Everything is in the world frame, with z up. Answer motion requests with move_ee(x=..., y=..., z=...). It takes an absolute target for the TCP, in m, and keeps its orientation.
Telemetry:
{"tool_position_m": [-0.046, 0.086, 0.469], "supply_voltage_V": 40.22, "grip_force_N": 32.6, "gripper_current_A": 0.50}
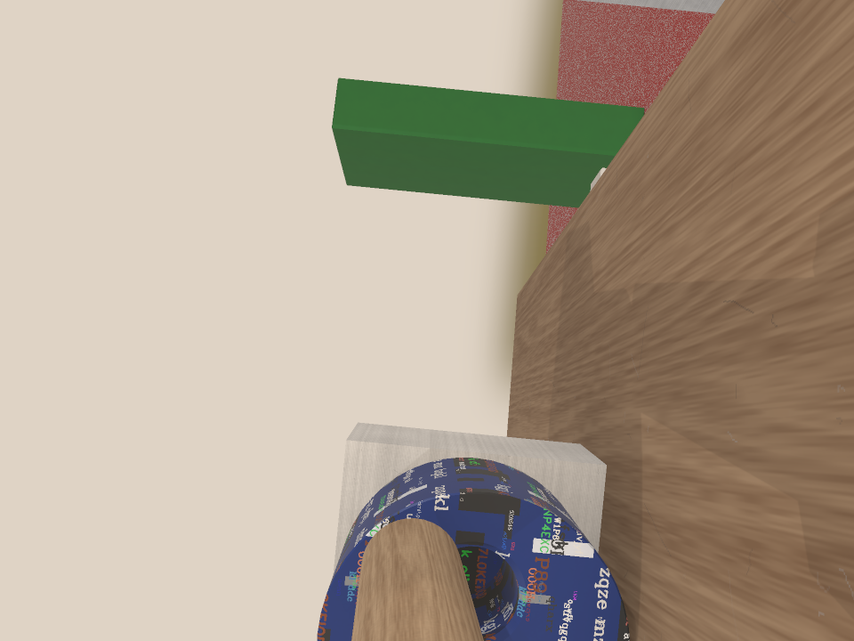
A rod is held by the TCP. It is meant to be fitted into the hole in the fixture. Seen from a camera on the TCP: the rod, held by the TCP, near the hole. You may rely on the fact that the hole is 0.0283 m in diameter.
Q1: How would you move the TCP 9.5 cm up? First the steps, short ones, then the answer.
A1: Now at [-0.046, 0.086, 0.469]
Move by [0.000, 0.000, 0.095]
x: -0.046 + 0.000 = -0.046
y: 0.086 + 0.000 = 0.086
z: 0.469 + 0.095 = 0.564
Answer: move_ee(x=-0.046, y=0.086, z=0.564)
